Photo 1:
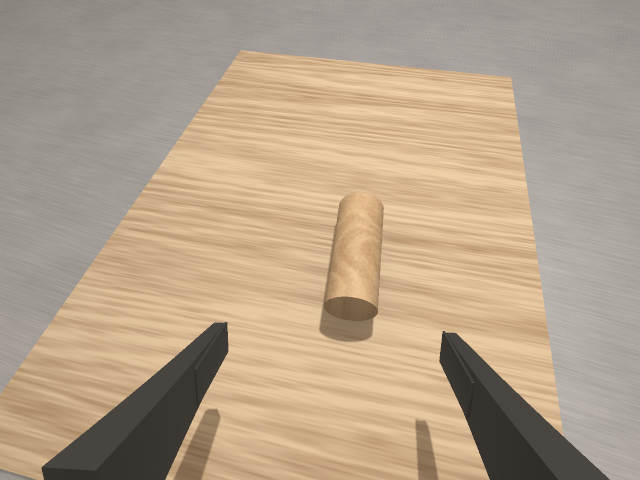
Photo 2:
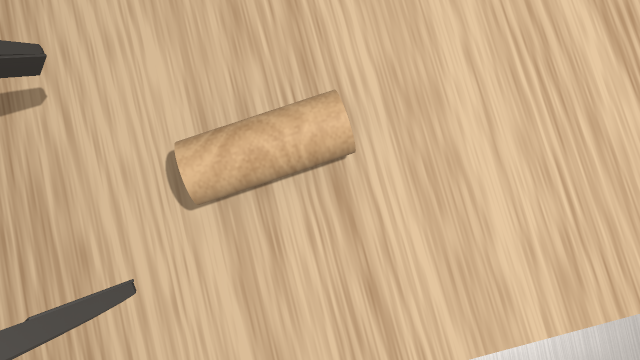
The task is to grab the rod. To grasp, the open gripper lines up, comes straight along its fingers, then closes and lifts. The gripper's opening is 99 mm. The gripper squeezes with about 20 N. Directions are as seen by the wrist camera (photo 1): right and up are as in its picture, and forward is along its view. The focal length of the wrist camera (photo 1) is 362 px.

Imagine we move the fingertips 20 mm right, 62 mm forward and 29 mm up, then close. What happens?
It's held firmly, and lifts cleanly.
